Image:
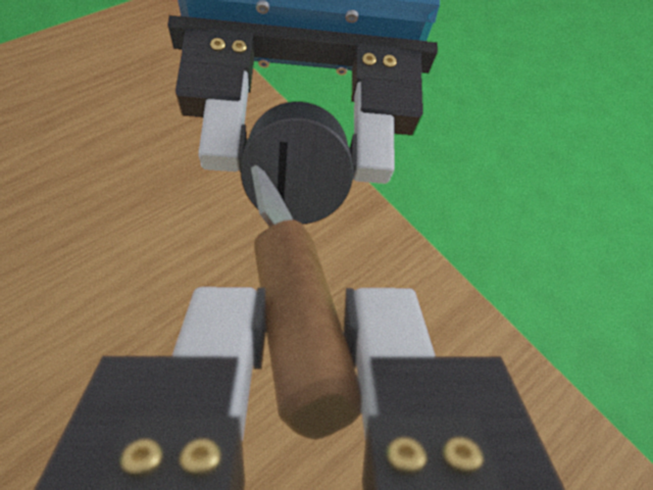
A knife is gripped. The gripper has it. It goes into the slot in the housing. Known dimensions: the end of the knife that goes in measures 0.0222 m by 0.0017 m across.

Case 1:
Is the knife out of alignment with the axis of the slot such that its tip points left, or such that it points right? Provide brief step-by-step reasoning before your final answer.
Tip at (269, 182)
50 mm back along its center line: (290, 273)
If it were straight, that would be at (257, 259)
The difference has a component of 35.5 px right
At about 4.08 px/mm, that's 35.5 / 4.08 = 8.7 mm
Its tail end leans asin(8.7 / 50) = 10° that way, so its tip points left
=> Left
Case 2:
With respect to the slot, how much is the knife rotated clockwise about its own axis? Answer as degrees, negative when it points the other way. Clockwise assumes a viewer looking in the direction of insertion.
-34
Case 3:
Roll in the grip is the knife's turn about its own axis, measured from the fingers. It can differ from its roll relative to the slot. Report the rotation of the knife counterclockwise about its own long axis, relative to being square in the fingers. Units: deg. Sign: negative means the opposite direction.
29
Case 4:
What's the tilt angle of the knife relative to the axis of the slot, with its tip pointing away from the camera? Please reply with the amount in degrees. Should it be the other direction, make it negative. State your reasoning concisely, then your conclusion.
Tip at (269, 182)
50 mm back along its center line: (290, 273)
If it were straight, that would be at (257, 259)
The difference has a component of 11.2 px farther from the camera
At about 3.47 px/mm, that's 11.2 / 3.47 = 3.2 mm
Its tail end leans asin(3.2 / 50) = 4° that way, so its tip points closer to the camera
=> -4
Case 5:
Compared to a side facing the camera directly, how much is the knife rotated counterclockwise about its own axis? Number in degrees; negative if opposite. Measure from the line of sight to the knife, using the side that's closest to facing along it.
19
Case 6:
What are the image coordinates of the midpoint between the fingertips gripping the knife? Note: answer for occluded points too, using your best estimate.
(305, 307)
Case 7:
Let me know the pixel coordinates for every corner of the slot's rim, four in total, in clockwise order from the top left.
(279, 141), (287, 142), (283, 205), (276, 205)
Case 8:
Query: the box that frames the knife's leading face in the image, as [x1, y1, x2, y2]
[261, 171, 277, 192]
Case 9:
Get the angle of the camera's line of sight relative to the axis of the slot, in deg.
21
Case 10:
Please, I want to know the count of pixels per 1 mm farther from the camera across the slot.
2.7
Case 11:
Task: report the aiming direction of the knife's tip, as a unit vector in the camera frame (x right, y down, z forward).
[-0.20, -0.55, 0.81]
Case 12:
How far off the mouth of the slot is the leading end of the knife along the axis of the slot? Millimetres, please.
7.9 mm
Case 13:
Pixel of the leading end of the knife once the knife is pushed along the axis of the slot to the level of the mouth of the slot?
(271, 173)
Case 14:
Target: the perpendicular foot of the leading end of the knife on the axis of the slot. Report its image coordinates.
(280, 183)
